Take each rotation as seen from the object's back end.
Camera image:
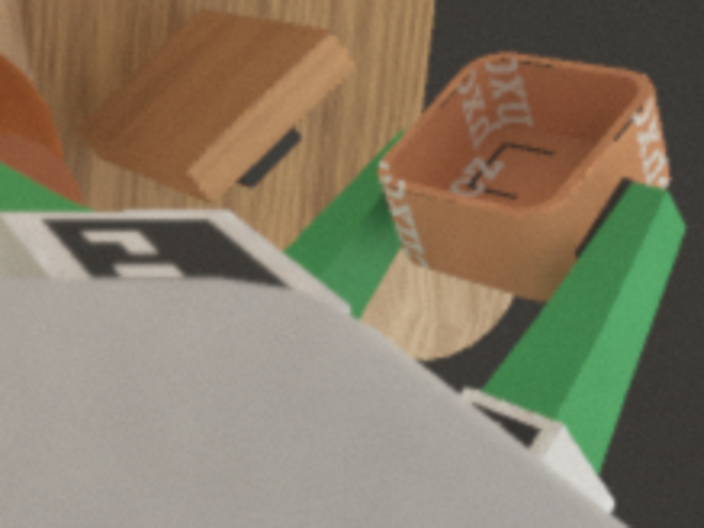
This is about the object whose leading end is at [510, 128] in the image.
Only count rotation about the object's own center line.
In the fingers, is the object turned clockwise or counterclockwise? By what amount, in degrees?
clockwise, 2 degrees
